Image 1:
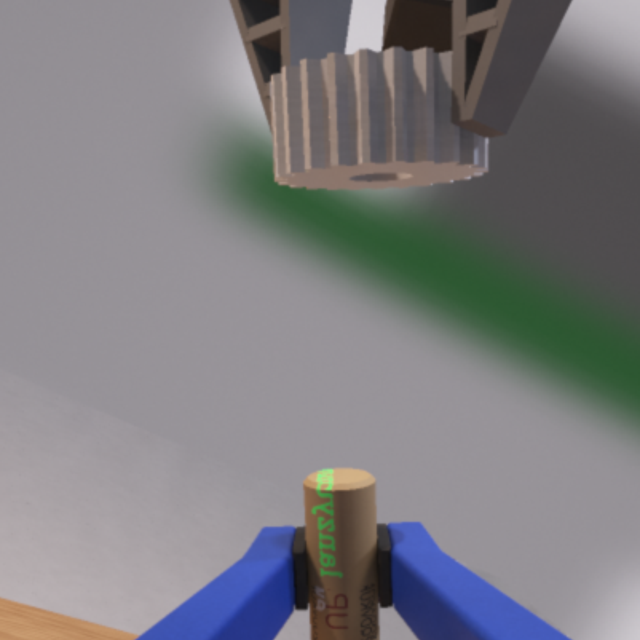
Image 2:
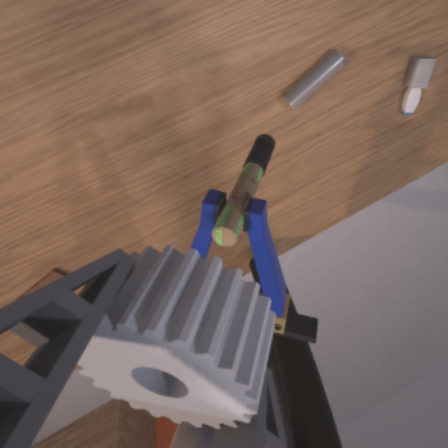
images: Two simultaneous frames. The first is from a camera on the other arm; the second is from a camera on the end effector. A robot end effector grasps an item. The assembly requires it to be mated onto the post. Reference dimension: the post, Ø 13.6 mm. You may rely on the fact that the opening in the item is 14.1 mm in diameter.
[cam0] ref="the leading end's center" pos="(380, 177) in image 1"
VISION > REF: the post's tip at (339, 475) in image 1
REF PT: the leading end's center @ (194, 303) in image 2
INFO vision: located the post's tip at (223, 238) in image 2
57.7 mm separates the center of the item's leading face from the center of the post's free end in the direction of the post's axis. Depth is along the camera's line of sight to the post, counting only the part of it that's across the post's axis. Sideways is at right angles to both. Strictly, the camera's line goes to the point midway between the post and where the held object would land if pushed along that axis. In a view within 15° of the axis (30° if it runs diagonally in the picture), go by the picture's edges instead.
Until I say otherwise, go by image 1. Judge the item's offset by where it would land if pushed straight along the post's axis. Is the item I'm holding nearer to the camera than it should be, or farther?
It's farther than it should be.
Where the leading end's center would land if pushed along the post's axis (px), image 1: (386, 432)
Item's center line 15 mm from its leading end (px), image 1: (378, 104)
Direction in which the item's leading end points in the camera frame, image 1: [0.04, 0.98, 0.22]
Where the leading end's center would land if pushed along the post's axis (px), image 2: (248, 180)
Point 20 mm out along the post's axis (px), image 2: (209, 271)
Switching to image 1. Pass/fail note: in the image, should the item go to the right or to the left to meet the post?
To the left
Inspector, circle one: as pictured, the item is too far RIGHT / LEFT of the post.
Right
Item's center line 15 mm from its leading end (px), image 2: (170, 359)
